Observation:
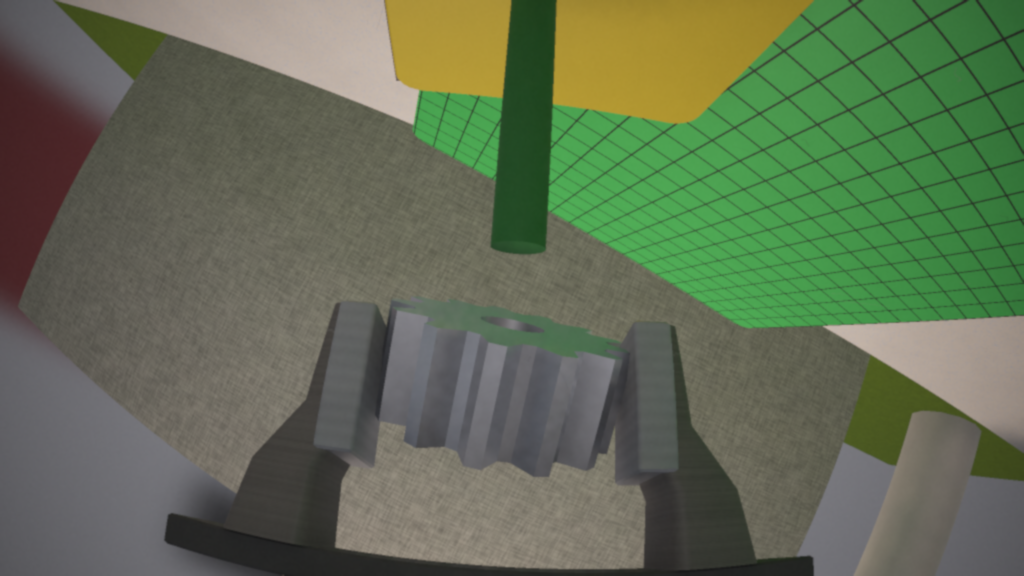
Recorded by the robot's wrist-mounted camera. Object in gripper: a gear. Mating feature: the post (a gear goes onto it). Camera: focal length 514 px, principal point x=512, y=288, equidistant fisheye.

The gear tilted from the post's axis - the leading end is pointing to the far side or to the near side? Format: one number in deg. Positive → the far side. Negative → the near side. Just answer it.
-13
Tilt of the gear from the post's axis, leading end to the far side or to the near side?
near side
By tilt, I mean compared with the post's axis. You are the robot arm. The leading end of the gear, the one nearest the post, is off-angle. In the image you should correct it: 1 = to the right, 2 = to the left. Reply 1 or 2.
2
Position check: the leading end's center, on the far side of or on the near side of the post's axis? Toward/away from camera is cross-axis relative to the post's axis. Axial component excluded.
far side
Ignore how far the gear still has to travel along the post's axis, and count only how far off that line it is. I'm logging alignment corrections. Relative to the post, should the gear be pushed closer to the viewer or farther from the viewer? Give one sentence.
It should be pushed closer to the viewer.
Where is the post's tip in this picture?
x=518, y=248
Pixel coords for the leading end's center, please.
x=512, y=324
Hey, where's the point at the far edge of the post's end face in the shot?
x=517, y=254
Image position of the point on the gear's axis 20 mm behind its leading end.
x=492, y=416
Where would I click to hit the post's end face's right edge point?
x=545, y=249
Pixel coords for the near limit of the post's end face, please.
x=518, y=241
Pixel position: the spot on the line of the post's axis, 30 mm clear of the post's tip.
x=507, y=403
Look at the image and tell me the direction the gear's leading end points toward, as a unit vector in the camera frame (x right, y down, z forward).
[0.21, -0.98, -0.07]
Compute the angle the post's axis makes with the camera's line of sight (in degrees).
77 degrees
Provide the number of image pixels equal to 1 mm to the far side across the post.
1.2
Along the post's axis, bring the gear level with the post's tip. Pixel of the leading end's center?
x=517, y=254
